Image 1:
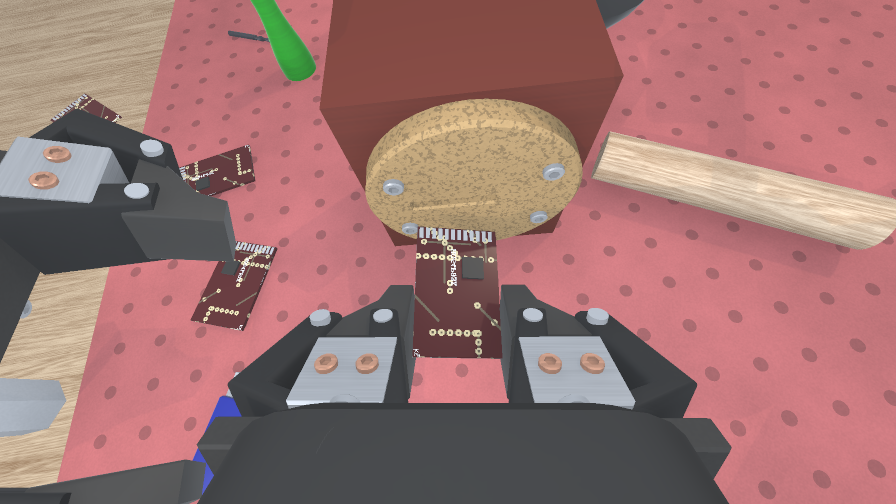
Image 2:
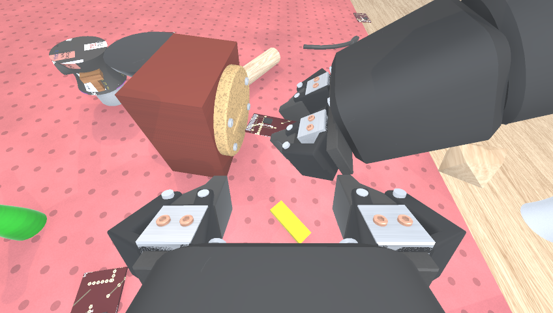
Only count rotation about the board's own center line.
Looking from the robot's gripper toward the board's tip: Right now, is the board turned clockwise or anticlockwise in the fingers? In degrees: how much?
clockwise, 10.0 degrees
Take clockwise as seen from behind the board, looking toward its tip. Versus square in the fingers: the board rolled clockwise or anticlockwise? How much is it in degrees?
clockwise, 10.0 degrees
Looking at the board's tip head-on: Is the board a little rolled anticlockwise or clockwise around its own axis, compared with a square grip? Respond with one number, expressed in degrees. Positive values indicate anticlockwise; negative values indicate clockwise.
10.0
